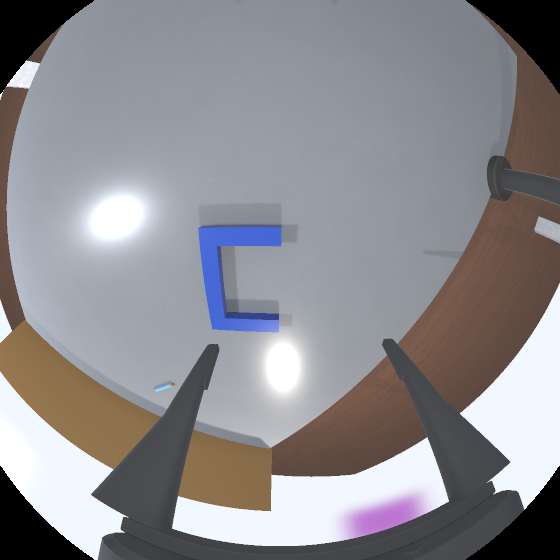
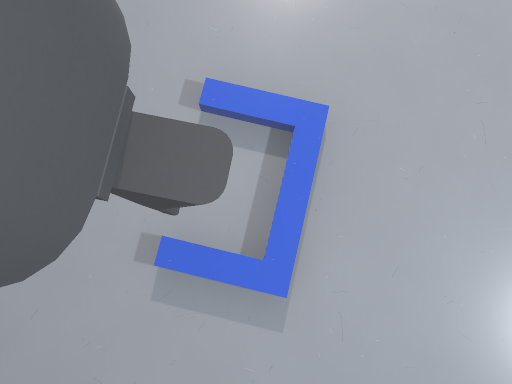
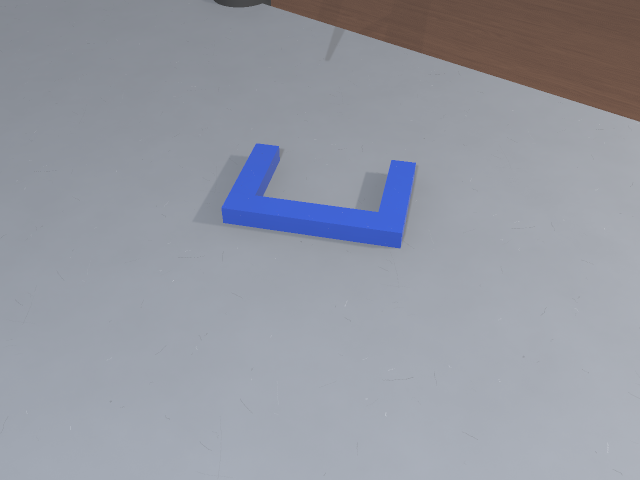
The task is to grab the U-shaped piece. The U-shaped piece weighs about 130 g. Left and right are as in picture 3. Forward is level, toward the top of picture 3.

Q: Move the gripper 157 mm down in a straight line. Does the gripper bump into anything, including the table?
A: No
